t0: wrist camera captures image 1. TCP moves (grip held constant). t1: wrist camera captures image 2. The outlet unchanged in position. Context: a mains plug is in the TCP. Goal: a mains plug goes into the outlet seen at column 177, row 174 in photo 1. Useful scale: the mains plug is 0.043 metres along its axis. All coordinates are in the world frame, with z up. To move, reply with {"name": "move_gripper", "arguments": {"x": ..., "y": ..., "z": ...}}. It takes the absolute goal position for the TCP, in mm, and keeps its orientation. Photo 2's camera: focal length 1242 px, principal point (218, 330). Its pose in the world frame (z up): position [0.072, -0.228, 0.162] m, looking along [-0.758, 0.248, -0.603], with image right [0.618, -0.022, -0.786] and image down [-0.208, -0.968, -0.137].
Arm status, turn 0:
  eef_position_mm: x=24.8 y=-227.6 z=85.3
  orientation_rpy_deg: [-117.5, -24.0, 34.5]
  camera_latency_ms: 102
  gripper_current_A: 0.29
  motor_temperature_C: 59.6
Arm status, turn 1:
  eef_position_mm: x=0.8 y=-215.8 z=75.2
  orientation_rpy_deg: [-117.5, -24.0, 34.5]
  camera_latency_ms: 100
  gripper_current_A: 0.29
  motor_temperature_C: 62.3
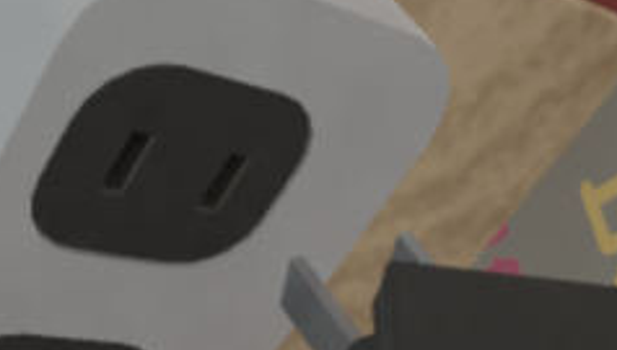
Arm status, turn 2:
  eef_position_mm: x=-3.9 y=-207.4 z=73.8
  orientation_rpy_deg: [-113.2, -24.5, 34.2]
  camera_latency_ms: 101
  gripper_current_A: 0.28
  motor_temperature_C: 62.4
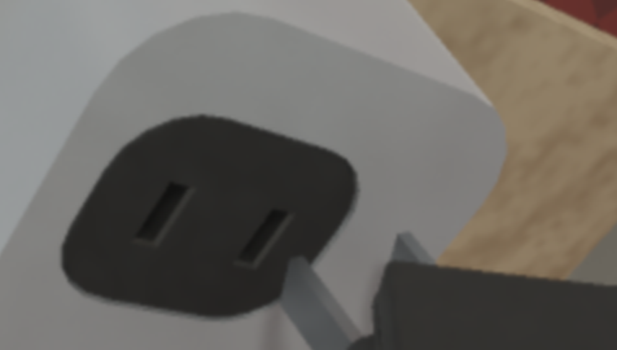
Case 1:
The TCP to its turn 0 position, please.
{"name": "move_gripper", "arguments": {"x": 24.8, "y": -227.6, "z": 85.3}}
